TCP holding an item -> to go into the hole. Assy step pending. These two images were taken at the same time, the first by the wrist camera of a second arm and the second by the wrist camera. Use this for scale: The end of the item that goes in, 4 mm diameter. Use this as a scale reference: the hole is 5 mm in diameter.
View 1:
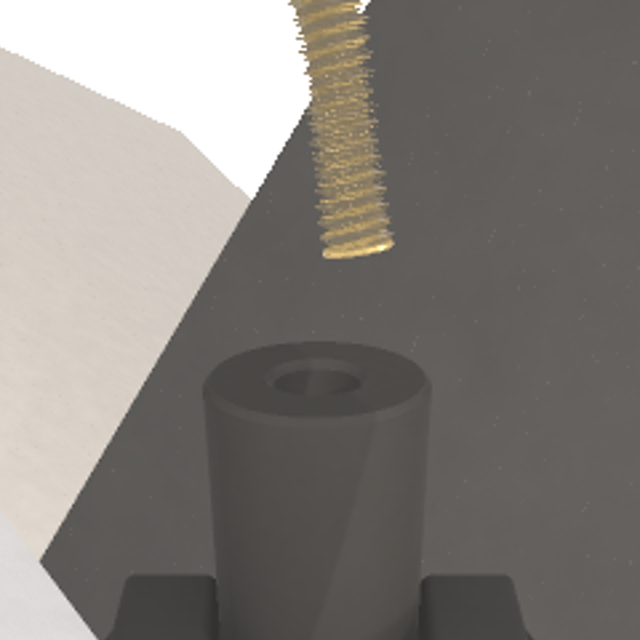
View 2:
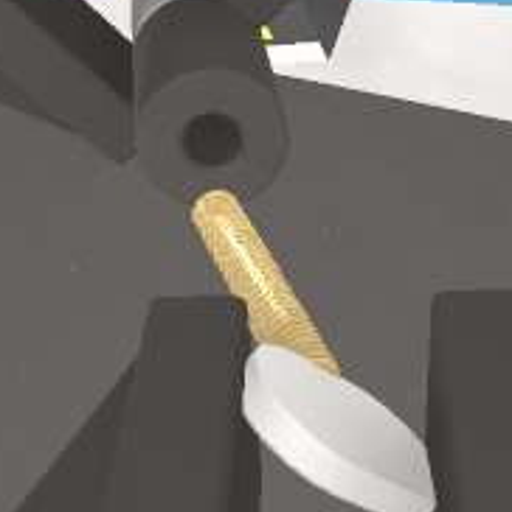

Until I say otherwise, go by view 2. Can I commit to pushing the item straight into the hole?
Not yet. Tilt the item's tail end 12° left, pivoting on its tip. Move the item 0.7 mm right and 2.8 mm towards the camera. Then slide it straight in.
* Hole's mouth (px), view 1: (317, 376)
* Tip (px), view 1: (358, 252)
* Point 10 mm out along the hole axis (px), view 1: (316, 184)
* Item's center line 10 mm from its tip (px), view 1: (331, 41)
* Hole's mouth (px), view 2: (213, 143)
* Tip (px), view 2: (215, 210)
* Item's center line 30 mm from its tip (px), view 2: (350, 449)
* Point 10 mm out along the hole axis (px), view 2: (222, 202)
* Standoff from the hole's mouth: 6.3 mm
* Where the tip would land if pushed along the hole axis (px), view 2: (210, 173)
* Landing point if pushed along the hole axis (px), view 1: (356, 365)
